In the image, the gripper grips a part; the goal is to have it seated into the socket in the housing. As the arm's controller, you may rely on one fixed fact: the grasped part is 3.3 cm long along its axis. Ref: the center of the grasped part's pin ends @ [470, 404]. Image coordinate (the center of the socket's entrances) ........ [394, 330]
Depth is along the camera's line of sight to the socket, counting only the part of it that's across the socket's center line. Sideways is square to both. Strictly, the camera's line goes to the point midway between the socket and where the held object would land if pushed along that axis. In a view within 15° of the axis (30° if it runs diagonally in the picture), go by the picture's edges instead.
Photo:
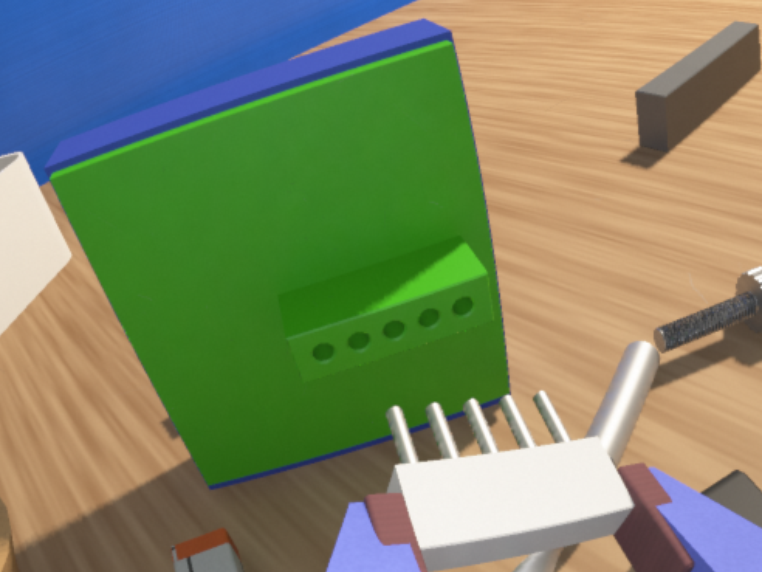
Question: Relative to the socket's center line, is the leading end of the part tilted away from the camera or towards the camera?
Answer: towards
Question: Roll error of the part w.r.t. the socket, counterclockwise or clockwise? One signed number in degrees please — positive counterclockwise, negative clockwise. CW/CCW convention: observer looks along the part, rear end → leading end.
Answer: -19
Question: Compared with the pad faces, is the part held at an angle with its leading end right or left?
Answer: left
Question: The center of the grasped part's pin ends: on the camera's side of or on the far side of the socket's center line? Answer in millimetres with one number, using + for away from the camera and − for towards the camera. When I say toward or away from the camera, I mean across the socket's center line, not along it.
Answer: 9
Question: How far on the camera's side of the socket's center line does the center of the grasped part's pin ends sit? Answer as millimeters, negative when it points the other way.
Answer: -9
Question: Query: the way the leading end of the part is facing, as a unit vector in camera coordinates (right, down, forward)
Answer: [-0.05, -0.53, 0.85]
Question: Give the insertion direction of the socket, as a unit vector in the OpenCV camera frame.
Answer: [-0.03, -0.44, 0.90]
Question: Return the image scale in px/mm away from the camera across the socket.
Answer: 3.6
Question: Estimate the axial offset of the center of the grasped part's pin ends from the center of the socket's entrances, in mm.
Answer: 21
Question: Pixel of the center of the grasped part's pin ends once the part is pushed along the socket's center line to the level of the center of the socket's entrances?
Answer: [439, 342]
